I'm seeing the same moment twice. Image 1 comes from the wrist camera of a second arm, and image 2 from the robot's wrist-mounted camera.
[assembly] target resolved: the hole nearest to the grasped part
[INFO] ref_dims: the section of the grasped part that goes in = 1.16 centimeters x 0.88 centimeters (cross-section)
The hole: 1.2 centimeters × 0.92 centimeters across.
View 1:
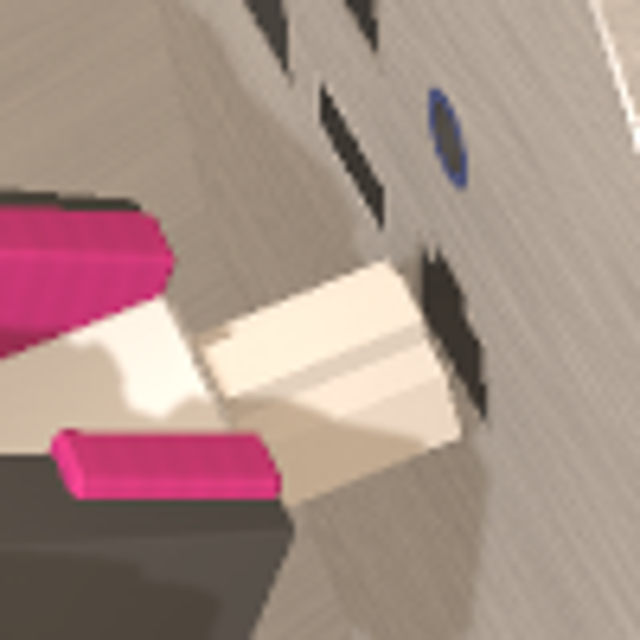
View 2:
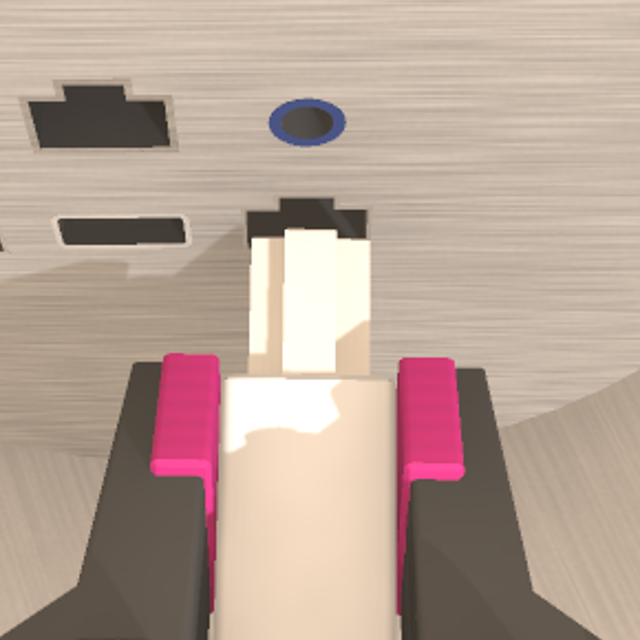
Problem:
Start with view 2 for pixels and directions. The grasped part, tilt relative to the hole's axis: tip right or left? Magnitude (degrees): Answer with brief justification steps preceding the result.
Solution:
Tip at [310, 249]
30 mm back along its center line: [306, 543]
If it were straight, that would be at [316, 528]
The difference has a component of 10.9 px left
At about 10.64 px/mm, that's 10.9 / 10.64 = 1.0 mm
Its rear end leans asin(1.0 / 30) = 2° that way, so its tip points right
Answer: 2° right
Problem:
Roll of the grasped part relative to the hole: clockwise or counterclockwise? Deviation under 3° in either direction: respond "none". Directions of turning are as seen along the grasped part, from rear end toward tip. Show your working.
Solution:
Across its tip, its midline runs from [252, 248] to [368, 250]
Matched to the hole, that would run from [252, 248] to [368, 250]
So it's rolled about 0°
Answer: none
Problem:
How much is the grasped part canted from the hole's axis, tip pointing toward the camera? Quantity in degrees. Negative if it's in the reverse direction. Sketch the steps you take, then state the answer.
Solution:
Tip at [310, 249]
30 mm back along its center line: [306, 543]
If it were straight, that would be at [316, 528]
The difference has a component of 19.3 px away from the camera
At about 3.8 px/mm, that's 19.3 / 3.8 = 5.1 mm
Its rear end leans asin(5.1 / 30) = 10° that way, so its tip points toward the camera
Answer: +10
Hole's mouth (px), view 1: [451, 328]
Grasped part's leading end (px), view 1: [427, 346]
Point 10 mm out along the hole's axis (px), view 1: [316, 369]
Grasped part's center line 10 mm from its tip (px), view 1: [293, 401]
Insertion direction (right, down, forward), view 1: [0.91, -0.32, 0.25]
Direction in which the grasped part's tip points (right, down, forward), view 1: [0.92, -0.39, 0.09]
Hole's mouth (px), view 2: [306, 229]
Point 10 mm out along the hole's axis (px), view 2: [308, 316]
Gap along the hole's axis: 2.0 mm
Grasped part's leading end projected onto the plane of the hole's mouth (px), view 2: [310, 232]
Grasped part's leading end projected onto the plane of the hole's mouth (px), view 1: [453, 338]
